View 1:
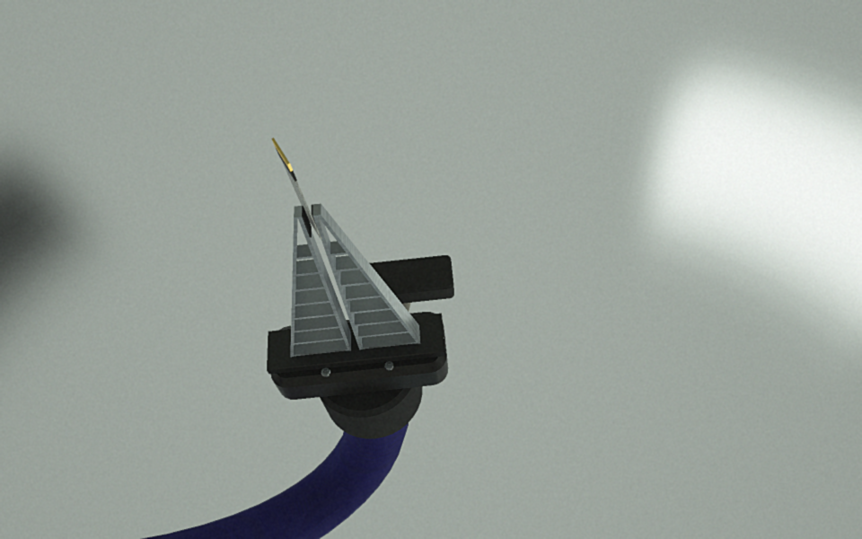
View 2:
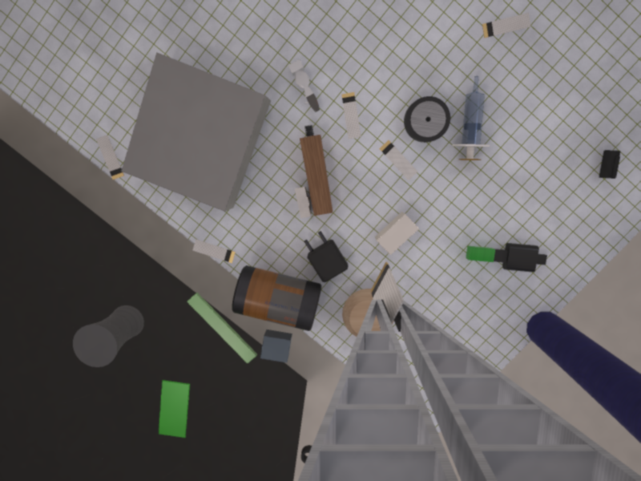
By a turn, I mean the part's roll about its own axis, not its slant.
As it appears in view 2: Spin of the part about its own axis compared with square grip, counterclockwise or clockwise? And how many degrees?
25.6° clockwise
